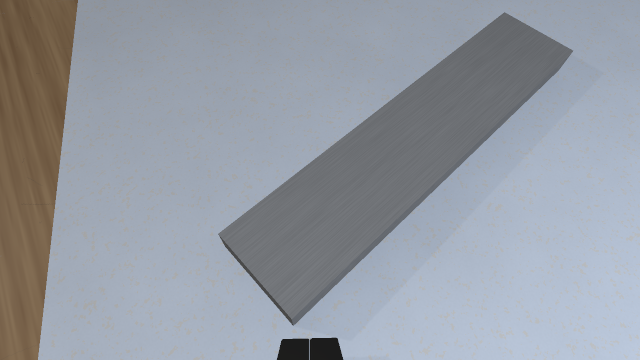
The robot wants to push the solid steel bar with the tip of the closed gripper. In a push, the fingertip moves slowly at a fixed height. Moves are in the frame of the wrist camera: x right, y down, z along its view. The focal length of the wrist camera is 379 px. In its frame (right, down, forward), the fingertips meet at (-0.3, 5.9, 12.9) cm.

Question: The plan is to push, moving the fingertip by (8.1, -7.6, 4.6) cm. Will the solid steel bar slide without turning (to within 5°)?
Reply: Yes.
